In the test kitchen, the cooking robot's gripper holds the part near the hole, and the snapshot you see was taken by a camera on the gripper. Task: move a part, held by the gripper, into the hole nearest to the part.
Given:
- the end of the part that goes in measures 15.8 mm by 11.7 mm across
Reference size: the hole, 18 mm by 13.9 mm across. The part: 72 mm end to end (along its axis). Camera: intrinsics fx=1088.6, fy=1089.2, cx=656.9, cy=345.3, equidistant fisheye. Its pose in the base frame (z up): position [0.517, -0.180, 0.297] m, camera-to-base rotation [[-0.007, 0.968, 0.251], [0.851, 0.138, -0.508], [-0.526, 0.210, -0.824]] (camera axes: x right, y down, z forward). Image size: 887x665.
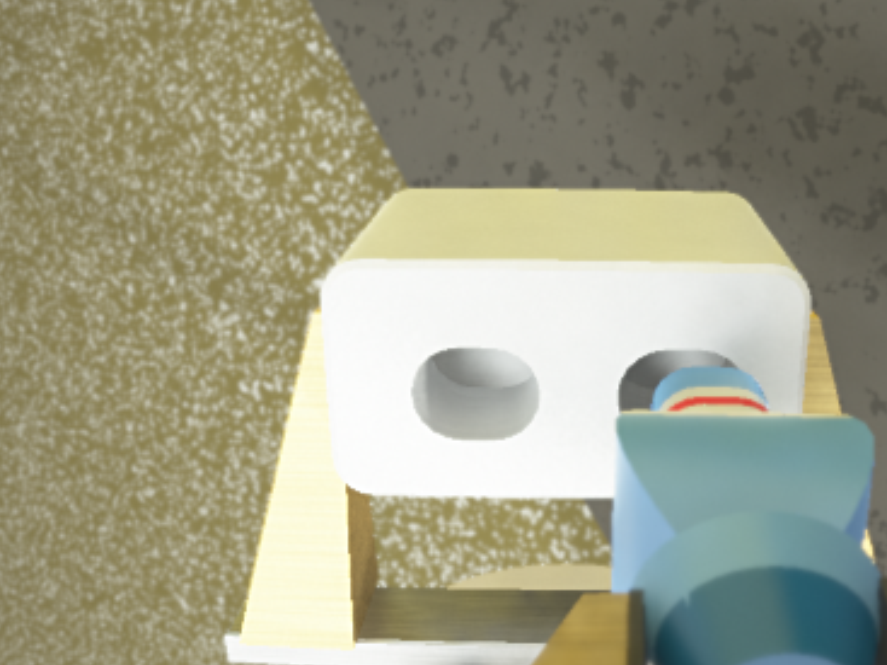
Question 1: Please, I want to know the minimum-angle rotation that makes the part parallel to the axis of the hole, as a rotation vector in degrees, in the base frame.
[-2, 3, -2]
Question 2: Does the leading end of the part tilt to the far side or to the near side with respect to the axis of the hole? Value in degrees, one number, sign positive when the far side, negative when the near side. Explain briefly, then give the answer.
If it were straight, the part would be seen about 23° from end-on
It's seen about 20° from end-on
Its rear end leans 23 - 20 = 3° to the near side, so its leading end points to the far side
=> 3
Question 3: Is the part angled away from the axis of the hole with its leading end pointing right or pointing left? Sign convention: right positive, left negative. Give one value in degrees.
1
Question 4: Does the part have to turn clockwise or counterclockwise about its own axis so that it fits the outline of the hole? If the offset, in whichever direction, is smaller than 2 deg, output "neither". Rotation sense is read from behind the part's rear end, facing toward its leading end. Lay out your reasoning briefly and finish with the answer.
Across its leading end, its midline runs from [655, 404] to [761, 406]
Matched to the hole, that would run from [655, 404] to [761, 406]
So it's rolled about 0°
=> neither
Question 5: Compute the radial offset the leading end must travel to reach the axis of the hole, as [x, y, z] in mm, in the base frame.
[-0.8, -2.9, 2.2]
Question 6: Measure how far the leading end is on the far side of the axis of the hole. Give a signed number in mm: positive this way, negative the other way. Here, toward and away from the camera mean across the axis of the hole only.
1.7
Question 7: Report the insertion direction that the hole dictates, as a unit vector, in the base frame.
[-0.08, -0.58, -0.81]
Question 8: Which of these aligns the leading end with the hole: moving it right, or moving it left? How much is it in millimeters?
left, 3.2 mm
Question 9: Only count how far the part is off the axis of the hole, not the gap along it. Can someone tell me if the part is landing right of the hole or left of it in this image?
It's landing right of it.
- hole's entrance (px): [682, 396]
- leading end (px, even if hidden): [708, 405]
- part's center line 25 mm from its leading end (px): [725, 476]
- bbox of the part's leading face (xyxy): [655, 366, 761, 442]
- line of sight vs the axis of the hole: 23 deg
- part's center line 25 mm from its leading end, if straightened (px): [732, 487]
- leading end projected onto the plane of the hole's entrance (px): [707, 401]
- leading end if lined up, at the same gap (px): [682, 400]
